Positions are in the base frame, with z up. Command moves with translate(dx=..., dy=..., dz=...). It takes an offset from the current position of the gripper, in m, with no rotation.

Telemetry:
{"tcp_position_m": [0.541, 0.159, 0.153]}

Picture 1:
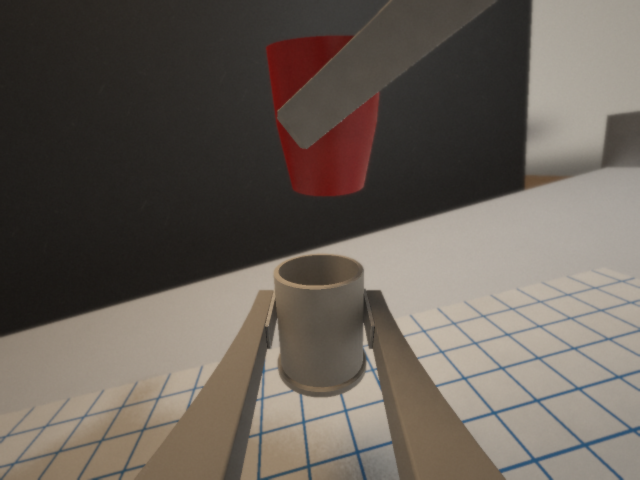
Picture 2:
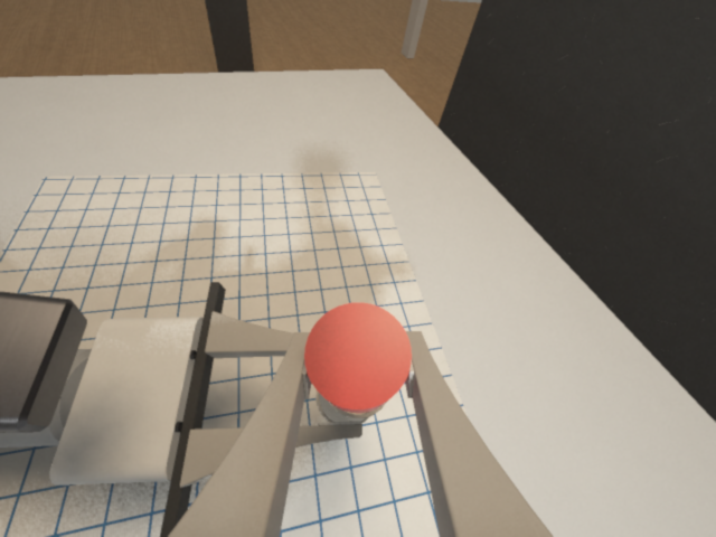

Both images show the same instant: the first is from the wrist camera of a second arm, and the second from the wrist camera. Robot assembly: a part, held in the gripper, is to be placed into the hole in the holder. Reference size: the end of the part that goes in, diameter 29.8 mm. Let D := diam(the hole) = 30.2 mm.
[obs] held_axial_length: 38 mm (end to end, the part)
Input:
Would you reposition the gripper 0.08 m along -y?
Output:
translate(dx=0.000, dy=-0.080, dz=0.000)
